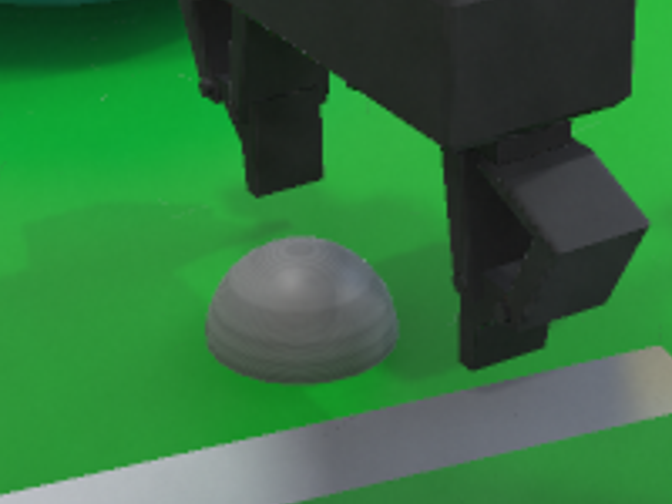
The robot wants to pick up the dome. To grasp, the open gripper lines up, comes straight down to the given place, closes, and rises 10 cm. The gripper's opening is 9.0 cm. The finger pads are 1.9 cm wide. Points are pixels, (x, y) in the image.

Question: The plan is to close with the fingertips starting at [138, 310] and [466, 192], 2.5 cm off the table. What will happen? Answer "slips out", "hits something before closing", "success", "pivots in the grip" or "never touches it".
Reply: never touches it
